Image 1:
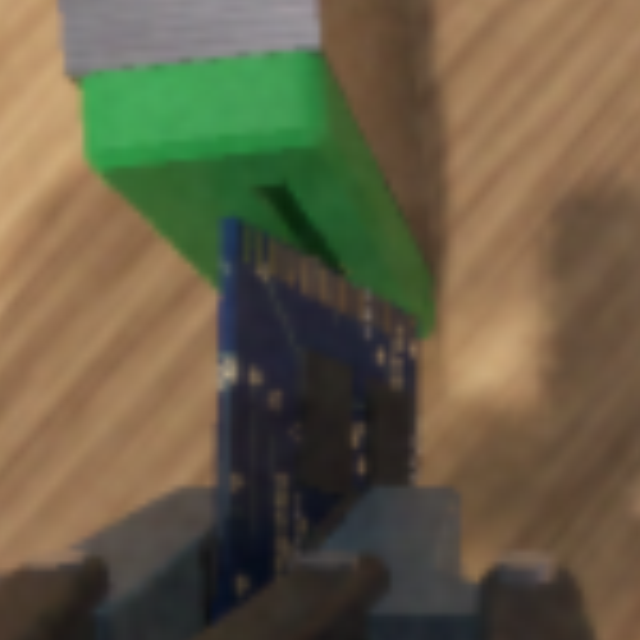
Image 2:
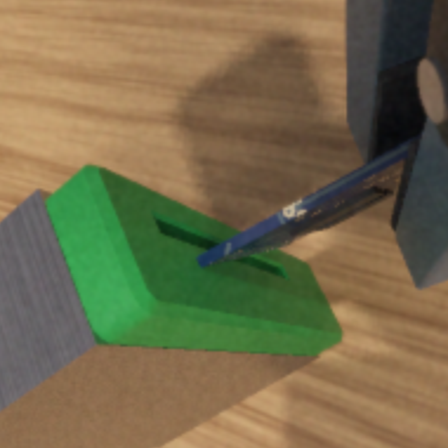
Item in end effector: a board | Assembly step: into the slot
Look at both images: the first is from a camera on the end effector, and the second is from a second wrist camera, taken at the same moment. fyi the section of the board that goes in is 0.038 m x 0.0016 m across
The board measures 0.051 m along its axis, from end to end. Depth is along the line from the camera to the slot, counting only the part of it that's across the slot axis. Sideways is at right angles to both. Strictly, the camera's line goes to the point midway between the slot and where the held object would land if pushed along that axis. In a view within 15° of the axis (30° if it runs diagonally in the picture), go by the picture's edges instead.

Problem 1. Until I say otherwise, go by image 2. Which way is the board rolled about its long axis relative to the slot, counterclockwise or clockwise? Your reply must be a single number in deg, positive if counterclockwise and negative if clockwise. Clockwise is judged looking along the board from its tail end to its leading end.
+18
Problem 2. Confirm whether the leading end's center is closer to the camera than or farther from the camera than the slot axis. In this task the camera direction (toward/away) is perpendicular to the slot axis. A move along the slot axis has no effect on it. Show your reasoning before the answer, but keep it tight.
Image 2: leading end at (249, 251), slot at (234, 252)
Image 1: leading end at (332, 273), slot at (318, 254)
Let g be the gap along the axis, d the offset away from image 2's camera, and s the offset downward in image 2
s ≈ 1.2 mm
In image 2 it looks 2.1 mm out along the axis: 0.94 g + 0.34 d = 2.1
In image 1 it looks 1.2 mm across the axis (right is positive): 0.6 d - 0.8 s = 1.2
Solving: g = 0.9 mm, d = 3.6 mm
So: Farther
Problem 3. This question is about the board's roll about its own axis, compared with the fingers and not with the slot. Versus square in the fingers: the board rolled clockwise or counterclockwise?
Counterclockwise
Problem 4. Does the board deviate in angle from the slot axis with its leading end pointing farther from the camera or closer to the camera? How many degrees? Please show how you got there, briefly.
If it were straight, the board would be seen about 71° from end-on
It's seen about 69° from end-on
Its tail end leans 71 - 69 = 2° closer to the camera, so its leading end points farther from the camera
So: Farther, 2 degrees
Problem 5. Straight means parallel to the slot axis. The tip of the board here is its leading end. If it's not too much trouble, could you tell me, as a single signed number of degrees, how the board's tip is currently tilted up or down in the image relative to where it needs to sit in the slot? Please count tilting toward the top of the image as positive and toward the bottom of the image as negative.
+6°
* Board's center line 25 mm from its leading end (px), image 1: (327, 507)
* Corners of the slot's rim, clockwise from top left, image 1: (255, 189), (284, 185), (366, 304), (343, 306)
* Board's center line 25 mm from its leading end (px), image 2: (386, 178)
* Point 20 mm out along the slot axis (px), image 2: (338, 180)
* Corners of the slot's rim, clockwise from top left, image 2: (154, 214), (282, 266), (288, 277), (161, 230)
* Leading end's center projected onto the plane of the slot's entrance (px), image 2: (244, 254)
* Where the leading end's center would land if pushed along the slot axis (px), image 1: (331, 264)
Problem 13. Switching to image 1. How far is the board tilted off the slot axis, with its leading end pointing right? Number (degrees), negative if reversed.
+6
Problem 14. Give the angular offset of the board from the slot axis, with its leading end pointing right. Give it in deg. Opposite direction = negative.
+6
